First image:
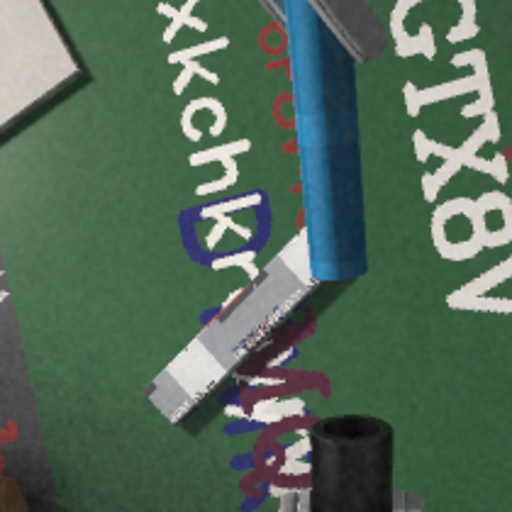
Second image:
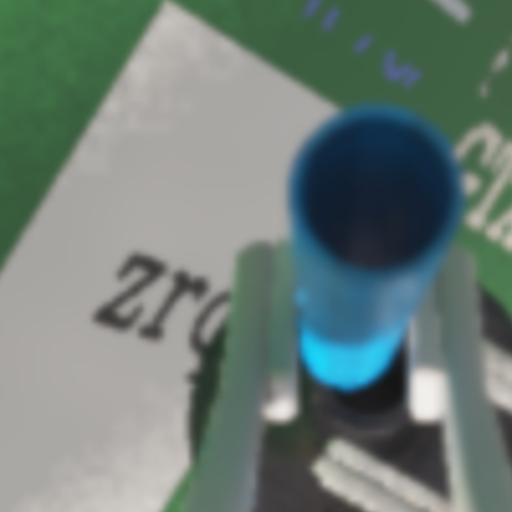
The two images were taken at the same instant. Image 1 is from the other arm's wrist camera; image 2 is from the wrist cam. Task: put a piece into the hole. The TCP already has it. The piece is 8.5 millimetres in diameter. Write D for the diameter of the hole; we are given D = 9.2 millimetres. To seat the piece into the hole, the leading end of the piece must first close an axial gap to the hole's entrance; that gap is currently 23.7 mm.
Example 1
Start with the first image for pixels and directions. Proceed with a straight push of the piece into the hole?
Not yet. Tilt the piece's tail end 4.5° right and 3.7° farther from the camera, pivoting on its tip. Move the piece 2 mm right and 2 mm closer to the camera. Then push it straight in.
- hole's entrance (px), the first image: [352, 427]
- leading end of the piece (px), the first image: [339, 272]
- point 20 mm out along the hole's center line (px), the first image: [352, 300]
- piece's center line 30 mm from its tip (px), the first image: [320, 40]
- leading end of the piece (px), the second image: [347, 340]
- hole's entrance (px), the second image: [371, 373]
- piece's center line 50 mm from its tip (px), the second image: [359, 278]
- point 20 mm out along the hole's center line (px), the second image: [373, 339]
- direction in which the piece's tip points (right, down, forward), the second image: [-0.02, 0.13, 0.99]
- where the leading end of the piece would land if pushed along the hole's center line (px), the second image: [348, 380]
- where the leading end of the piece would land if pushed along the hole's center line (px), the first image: [339, 424]
